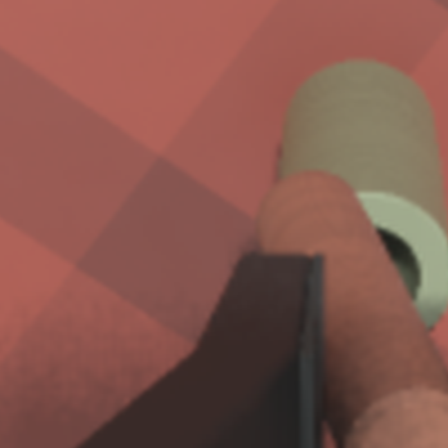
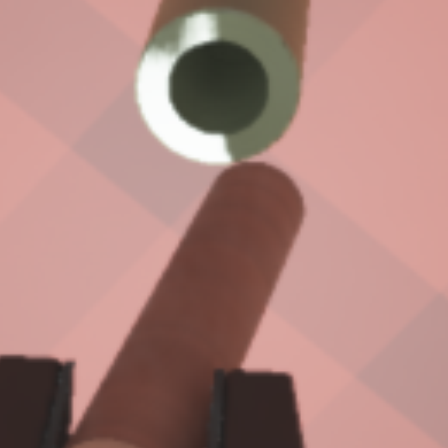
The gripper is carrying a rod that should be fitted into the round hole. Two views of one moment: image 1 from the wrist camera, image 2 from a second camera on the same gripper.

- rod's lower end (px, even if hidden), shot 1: (308, 218)
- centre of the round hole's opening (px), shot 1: (365, 277)
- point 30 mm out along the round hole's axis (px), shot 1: (371, 418)
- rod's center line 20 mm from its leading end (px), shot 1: (344, 299)
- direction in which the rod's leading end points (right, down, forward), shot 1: [-0.20, -0.30, 0.93]
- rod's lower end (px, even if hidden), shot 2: (258, 202)
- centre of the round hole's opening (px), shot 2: (218, 88)
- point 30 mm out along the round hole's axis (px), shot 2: (189, 218)
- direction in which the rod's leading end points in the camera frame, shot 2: [0.15, -0.23, 0.96]
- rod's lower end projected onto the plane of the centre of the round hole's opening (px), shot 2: (262, 172)
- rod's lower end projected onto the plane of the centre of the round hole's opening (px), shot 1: (308, 190)

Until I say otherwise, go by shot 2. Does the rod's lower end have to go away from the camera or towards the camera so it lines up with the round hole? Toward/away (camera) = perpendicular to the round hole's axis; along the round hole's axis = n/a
towards

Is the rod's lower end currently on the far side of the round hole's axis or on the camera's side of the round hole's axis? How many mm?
9 mm to the far side

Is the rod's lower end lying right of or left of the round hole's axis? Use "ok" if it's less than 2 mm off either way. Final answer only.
right

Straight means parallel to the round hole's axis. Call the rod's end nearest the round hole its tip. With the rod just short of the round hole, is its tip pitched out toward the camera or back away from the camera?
Out toward the camera

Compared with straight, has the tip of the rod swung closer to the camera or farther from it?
closer

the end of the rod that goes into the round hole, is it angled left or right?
right

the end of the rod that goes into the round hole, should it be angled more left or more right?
left
